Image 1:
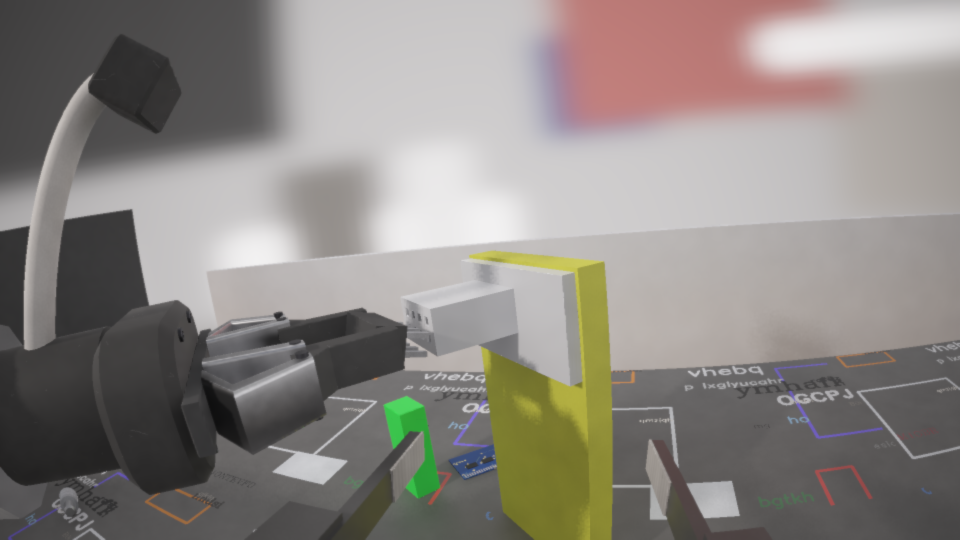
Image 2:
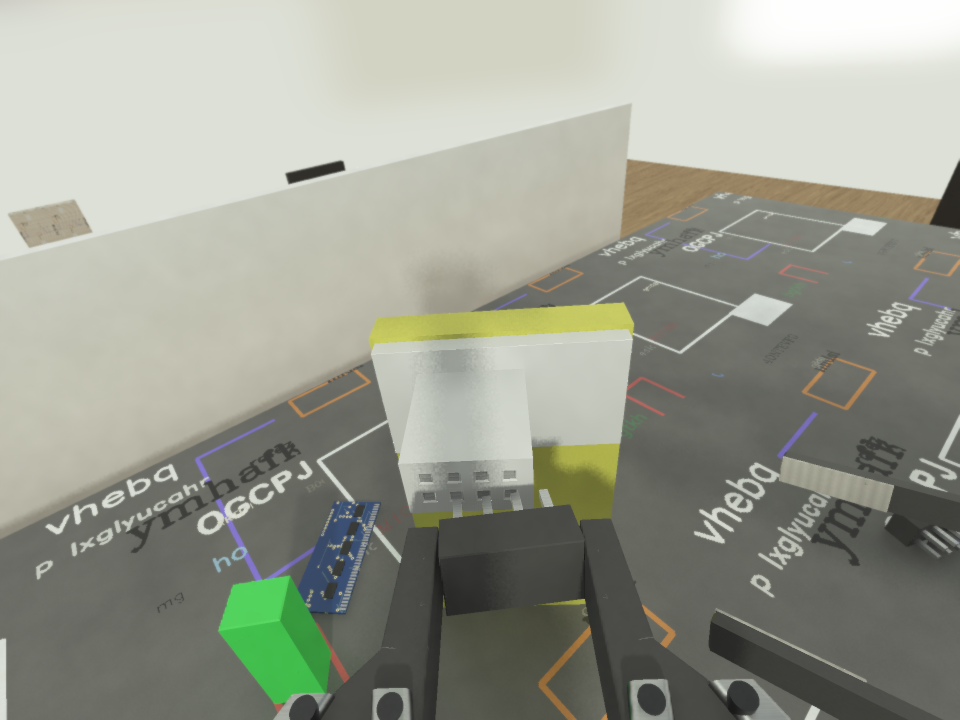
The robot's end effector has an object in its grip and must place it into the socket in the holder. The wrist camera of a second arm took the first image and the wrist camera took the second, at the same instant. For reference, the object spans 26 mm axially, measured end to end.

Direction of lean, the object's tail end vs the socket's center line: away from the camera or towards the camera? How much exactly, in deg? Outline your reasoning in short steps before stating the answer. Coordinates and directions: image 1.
If it were straight, the object would be seen about 72° from end-on
It's seen about 62° from end-on
Its tail end leans 72 - 62 = 10° towards the camera, so its leading end points away from the camera
So: towards, 10°
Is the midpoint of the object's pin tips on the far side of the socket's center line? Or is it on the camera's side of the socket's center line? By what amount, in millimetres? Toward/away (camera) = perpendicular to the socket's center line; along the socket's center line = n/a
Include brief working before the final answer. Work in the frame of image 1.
Image 1: leading end at (413, 338), socket at (417, 324)
Image 2: leading end at (501, 510), socket at (468, 487)
Let g be the gap along the axis, d the offset away from image 1's camera, and s the offset downward in image 1
s ≈ 5.5 mm
In image 1 it looks 3.2 mm out along the axis: 0.95 g + 0.32 d = 3.2
In image 2 it looks 9.5 mm across the axis (right is positive): -0.91 d + 0.41 s = 9.5
Solving: g = 6.1 mm, d = -8.0 mm
So: camera's side, 8.0 mm
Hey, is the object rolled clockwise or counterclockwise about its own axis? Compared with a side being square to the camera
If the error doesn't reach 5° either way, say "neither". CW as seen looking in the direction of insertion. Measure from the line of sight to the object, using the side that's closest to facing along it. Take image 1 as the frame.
clockwise
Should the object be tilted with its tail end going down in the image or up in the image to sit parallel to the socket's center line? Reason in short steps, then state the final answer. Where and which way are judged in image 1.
Leading end at (413, 338)
10 mm back along its center line: (392, 338)
If it were straight, that would be at (392, 344)
The difference has a component of 5.2 px up in the image
At about 2.33 px/mm, that's 5.2 / 2.33 = 2.2 mm
Its tail end leans asin(2.2 / 10) = 13° that way, so its leading end points down in the image
So: down
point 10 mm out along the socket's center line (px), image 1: (397, 330)
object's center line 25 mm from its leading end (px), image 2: (514, 577)
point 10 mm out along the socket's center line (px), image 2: (467, 516)
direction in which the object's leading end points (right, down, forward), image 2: [-0.08, -0.32, 0.94]
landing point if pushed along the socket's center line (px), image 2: (501, 492)
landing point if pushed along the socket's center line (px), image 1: (426, 335)
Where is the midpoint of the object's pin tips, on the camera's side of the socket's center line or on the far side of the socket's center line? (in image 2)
far side
